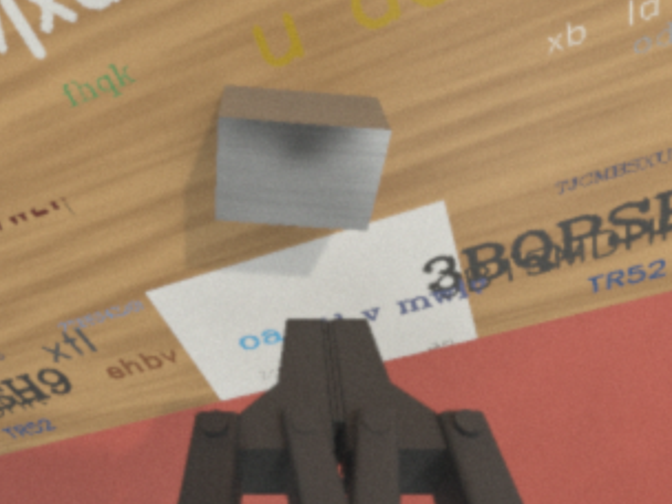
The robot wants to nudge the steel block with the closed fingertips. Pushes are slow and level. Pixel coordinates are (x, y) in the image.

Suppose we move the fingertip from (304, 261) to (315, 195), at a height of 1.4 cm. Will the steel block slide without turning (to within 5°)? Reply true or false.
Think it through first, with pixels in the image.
In the image, it goes mostly up.
The center of mass is at (296, 158).
The push's line passes right of the center of mass.
Pushing up, right of the center of mass, turns it counterclockwise.
Answer: false
